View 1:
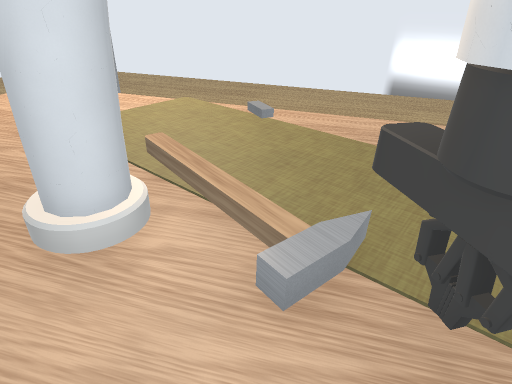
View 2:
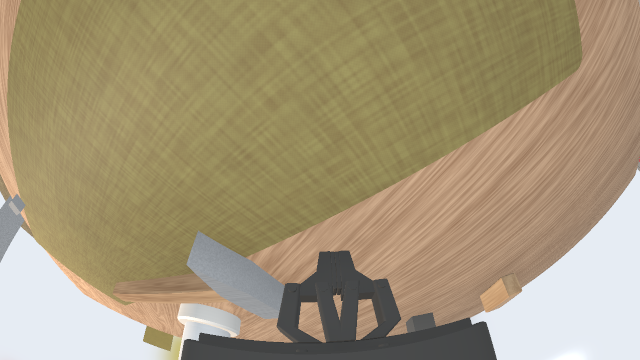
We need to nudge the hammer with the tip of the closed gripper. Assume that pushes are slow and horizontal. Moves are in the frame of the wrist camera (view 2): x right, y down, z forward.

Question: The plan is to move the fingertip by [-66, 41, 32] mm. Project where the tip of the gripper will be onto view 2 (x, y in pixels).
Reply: [244, 289]

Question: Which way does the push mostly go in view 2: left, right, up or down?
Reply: left

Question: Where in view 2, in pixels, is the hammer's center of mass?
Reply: [231, 289]

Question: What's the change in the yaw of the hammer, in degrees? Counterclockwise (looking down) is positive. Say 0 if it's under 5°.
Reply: 0

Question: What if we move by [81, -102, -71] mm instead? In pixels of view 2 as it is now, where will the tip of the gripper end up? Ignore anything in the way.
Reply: [530, 41]

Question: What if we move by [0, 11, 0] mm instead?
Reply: [333, 272]
